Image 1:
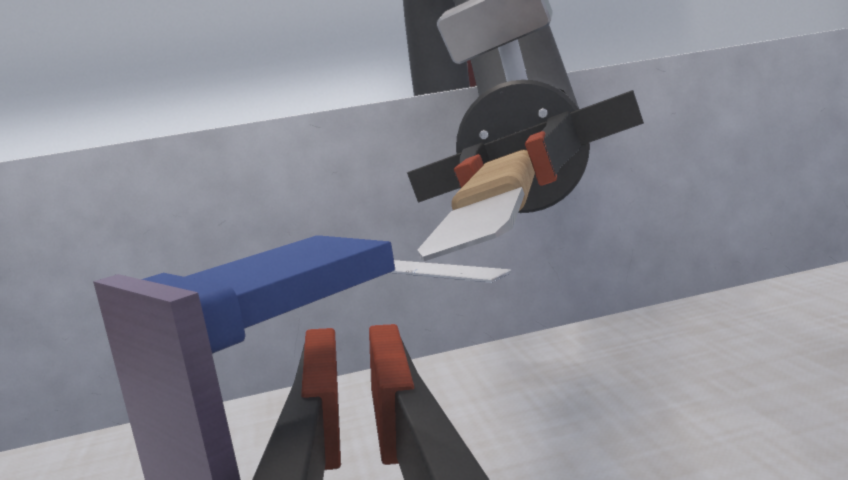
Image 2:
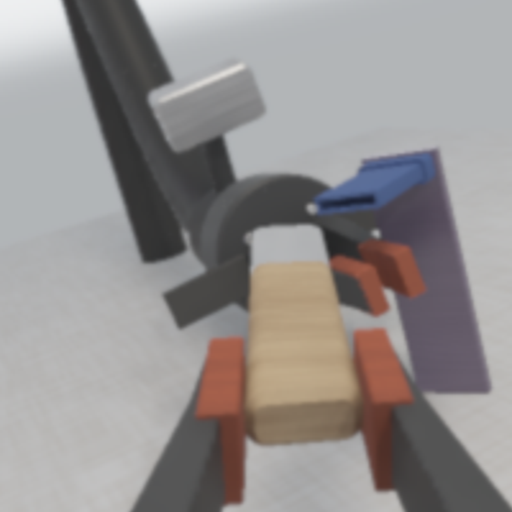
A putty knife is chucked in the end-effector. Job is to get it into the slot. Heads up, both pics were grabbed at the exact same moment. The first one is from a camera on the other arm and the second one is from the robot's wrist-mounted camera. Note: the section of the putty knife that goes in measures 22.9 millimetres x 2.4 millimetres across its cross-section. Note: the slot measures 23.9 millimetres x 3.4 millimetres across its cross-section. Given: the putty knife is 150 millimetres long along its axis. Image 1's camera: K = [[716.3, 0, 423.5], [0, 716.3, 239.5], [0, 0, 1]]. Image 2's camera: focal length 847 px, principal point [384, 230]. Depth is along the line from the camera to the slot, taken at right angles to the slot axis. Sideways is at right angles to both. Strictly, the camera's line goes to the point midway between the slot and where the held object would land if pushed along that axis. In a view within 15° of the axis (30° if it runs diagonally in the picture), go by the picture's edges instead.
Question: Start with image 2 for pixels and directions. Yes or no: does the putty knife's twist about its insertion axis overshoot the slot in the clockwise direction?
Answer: Yes
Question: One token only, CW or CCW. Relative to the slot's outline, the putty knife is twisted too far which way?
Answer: CW
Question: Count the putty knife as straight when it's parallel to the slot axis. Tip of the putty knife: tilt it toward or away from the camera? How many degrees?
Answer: Toward, 33°
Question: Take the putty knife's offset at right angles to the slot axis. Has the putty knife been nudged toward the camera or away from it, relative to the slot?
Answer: Away from it
